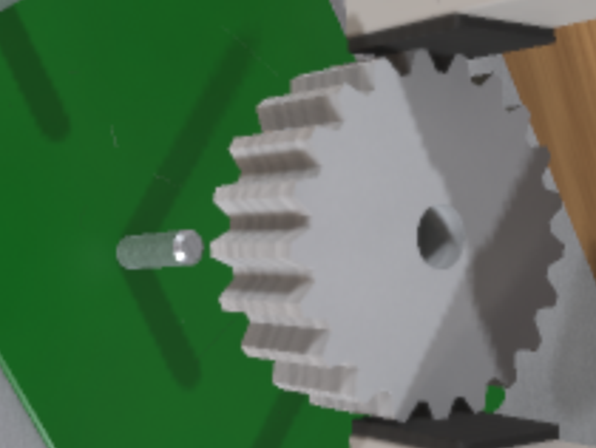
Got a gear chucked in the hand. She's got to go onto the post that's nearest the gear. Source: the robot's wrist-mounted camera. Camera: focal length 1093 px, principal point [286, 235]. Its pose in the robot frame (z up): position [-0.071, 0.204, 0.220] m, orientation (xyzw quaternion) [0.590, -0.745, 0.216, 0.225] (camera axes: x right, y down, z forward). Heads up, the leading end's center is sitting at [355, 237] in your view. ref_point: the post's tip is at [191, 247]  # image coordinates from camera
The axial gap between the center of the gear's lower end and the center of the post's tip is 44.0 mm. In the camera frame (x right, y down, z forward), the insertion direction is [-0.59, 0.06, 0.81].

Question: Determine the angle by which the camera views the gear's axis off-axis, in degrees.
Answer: 40°

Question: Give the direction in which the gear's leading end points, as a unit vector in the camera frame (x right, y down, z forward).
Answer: [-0.59, 0.01, 0.81]

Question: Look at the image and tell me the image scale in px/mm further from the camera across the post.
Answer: 5.0

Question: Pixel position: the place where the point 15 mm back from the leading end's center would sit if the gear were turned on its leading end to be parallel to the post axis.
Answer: [429, 231]

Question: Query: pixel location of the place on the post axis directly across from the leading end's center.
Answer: [354, 231]

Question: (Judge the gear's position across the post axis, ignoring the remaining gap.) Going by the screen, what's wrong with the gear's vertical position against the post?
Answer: It's low

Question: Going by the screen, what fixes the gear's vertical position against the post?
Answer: Bring it higher

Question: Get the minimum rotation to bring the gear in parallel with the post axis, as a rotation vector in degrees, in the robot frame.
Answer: [1, 3, 0]

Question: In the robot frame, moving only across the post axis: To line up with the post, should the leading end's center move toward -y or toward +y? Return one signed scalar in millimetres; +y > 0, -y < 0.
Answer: -0.1

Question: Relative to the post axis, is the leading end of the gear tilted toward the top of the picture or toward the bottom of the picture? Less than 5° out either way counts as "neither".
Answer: neither

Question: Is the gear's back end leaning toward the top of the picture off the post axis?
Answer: no

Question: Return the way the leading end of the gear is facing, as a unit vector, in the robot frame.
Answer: [0.05, -0.01, -1.00]

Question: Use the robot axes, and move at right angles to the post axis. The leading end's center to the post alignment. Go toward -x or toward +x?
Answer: +x
